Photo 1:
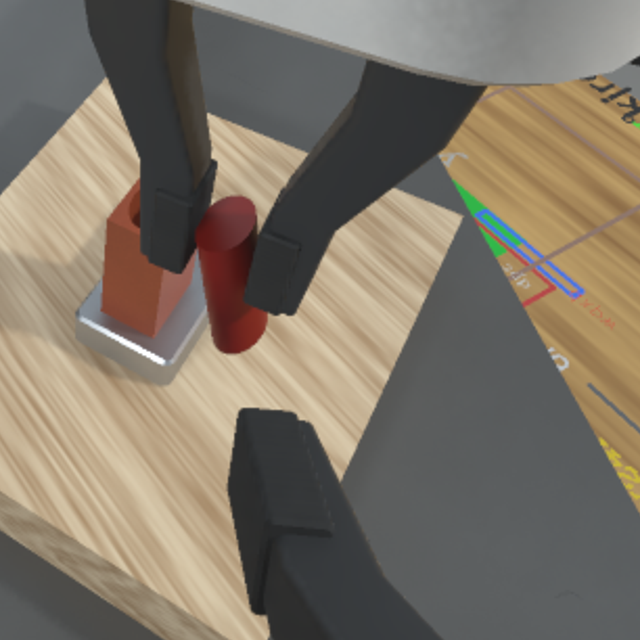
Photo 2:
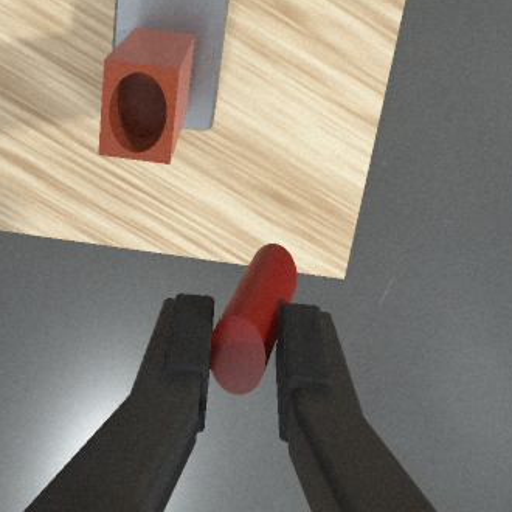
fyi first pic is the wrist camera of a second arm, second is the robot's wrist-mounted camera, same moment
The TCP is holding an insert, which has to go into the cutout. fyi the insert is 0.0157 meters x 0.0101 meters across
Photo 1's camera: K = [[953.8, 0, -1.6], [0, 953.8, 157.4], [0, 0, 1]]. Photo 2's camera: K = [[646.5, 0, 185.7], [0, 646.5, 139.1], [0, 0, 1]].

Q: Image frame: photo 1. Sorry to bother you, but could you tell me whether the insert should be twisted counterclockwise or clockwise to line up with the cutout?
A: Clockwise
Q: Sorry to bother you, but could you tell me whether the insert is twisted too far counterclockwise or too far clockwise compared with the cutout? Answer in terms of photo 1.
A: Counterclockwise
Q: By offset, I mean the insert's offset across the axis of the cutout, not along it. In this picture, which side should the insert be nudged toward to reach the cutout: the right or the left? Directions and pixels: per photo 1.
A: It should be nudged toward the left.
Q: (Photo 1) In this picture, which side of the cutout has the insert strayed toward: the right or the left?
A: It has strayed toward the right.
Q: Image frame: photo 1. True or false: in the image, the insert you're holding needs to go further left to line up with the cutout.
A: True
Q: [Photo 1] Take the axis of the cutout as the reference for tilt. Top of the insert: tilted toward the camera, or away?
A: Away
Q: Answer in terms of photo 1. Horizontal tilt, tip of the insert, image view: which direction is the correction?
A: Left
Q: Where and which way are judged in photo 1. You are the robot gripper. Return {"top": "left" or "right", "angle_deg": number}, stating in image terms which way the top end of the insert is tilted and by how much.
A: {"top": "left", "angle_deg": 14}
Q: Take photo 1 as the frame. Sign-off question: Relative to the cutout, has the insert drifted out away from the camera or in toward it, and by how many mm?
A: In toward the camera, 37 mm
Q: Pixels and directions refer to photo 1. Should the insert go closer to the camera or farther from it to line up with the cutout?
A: Farther
